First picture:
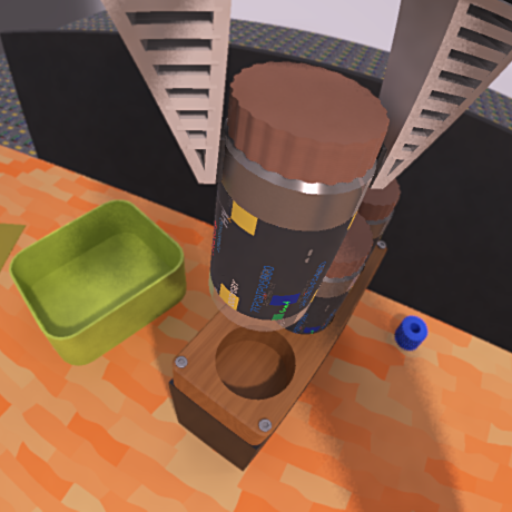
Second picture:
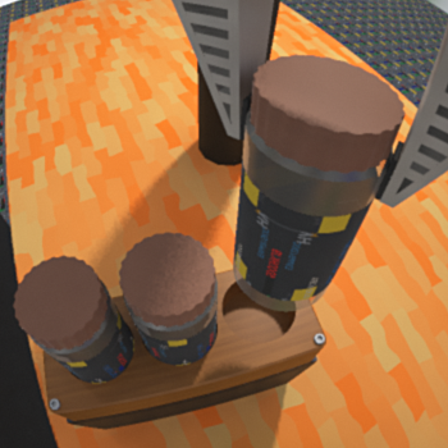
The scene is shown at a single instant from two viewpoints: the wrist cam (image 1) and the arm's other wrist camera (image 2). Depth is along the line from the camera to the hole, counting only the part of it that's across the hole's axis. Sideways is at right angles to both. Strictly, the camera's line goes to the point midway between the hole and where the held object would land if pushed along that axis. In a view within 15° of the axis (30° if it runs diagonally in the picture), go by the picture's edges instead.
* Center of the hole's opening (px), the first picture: [256, 360]
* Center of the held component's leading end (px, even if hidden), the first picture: [260, 286]
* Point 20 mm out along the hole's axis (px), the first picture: [262, 346]
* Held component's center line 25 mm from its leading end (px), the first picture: [271, 249]
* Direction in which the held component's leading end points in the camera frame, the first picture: [0.00, 0.62, 0.78]
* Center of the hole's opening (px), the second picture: [259, 307]
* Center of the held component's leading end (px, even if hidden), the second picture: [282, 268]
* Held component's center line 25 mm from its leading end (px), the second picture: [292, 233]
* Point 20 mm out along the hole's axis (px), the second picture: [263, 292]
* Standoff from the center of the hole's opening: 64.4 mm
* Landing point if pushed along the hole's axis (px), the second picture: [263, 323]
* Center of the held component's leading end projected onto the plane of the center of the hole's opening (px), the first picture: [241, 348]
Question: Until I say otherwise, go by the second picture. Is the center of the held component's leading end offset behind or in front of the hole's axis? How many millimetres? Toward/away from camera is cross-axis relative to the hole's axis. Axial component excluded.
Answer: 9.3 mm in front
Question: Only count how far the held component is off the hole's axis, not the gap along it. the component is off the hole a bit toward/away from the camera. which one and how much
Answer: toward, 9.3 mm
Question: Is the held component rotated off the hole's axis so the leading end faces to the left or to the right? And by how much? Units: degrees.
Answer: 0°
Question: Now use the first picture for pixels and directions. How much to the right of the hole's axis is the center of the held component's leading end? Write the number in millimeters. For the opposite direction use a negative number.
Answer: -10.1
